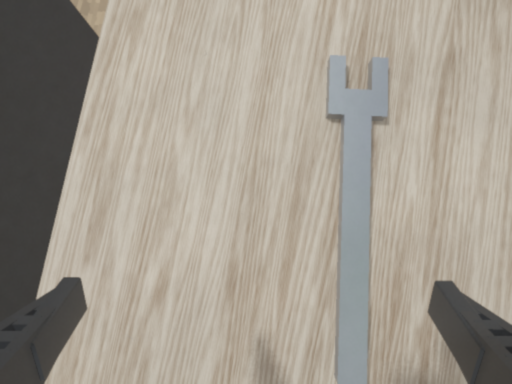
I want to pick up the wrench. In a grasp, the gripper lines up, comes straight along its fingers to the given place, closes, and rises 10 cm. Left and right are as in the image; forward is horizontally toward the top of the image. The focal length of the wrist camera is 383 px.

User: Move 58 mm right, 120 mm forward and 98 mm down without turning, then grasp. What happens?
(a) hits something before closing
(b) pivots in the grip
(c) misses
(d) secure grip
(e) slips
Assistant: c

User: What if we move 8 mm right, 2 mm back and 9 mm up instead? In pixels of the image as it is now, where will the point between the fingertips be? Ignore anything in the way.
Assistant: (291, 308)

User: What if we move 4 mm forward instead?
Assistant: (257, 278)

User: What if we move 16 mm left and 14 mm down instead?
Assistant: (204, 287)

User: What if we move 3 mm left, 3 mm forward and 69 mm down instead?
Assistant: (251, 263)

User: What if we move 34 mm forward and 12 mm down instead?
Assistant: (257, 173)

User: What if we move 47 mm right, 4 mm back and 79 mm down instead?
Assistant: (358, 278)

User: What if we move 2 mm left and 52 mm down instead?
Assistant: (251, 275)
